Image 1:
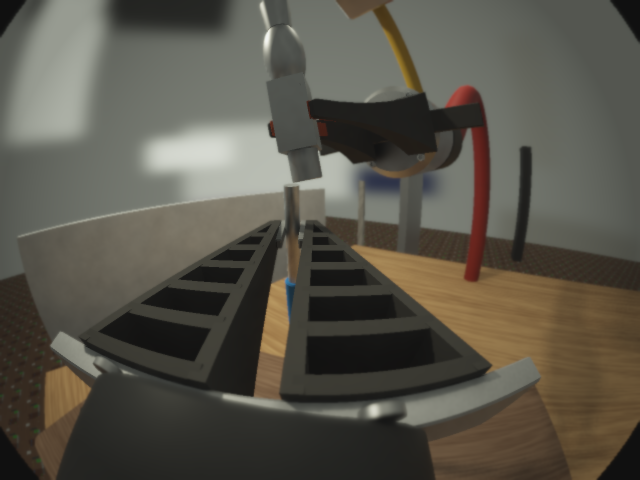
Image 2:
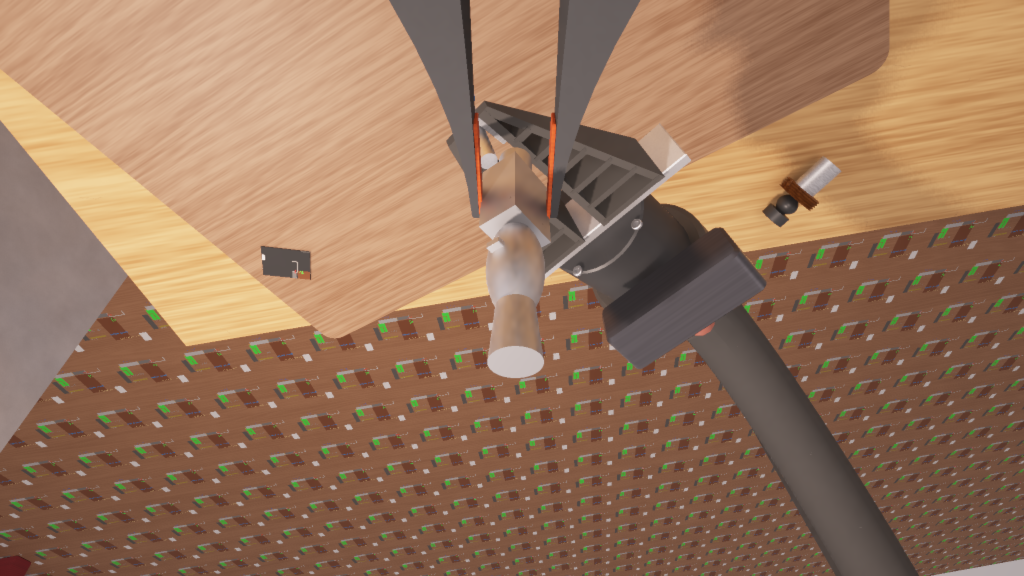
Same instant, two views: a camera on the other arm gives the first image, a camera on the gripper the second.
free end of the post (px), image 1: [291, 185]
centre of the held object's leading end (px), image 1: [307, 180]
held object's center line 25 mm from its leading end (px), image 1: [295, 114]
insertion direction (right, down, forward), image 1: [-0.01, 0.92, 0.40]
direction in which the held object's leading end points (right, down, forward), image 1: [0.18, 0.96, 0.22]
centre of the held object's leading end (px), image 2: [515, 161]
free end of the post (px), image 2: [488, 161]
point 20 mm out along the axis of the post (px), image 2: [503, 196]
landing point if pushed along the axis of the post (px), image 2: [513, 156]
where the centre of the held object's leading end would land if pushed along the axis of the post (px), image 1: [307, 188]
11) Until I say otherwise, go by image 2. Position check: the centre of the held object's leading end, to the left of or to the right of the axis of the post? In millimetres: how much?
right, 8.2 mm
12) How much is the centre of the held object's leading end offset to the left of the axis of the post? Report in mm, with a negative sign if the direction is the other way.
-8.2
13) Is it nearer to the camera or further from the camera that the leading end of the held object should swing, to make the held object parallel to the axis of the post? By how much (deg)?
nearer, 5°
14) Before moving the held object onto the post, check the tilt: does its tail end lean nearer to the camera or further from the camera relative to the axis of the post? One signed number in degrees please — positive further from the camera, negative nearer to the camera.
-5
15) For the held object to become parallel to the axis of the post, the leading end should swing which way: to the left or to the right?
left
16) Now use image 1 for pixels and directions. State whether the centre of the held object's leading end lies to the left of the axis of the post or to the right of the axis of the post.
right
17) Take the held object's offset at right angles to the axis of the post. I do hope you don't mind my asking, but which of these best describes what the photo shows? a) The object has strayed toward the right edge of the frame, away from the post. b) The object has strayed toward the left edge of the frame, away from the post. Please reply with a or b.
a
